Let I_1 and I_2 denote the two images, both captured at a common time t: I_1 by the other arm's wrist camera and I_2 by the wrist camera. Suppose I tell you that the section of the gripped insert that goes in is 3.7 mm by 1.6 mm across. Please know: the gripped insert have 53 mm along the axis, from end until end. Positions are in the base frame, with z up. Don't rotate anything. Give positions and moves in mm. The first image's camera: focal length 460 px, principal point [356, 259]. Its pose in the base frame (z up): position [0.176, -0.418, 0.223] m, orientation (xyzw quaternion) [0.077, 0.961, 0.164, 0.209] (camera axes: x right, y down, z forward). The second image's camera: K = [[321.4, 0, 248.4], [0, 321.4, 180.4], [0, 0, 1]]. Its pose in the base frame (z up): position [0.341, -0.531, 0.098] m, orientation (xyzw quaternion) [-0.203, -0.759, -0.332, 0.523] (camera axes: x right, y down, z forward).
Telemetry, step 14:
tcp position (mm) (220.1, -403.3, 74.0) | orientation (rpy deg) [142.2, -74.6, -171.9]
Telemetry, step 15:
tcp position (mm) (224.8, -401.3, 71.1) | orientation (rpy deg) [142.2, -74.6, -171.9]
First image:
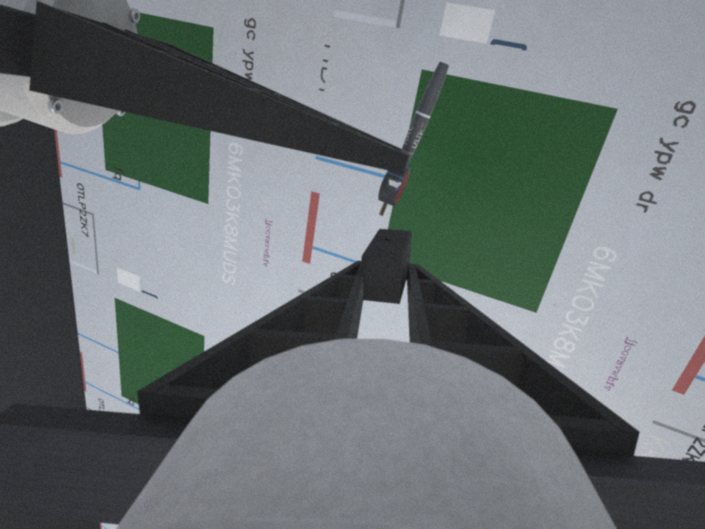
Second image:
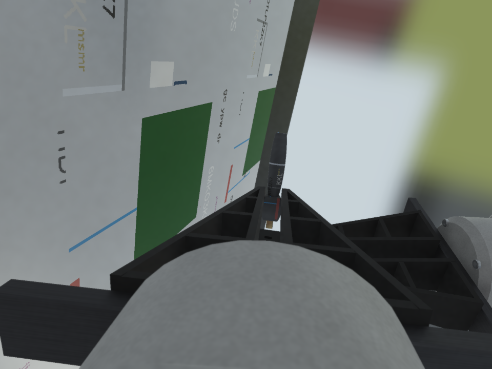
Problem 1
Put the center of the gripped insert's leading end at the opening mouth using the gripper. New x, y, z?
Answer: (224.4, -391.7, 71.2)
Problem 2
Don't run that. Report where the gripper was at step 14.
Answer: (220.1, -403.3, 74.0)
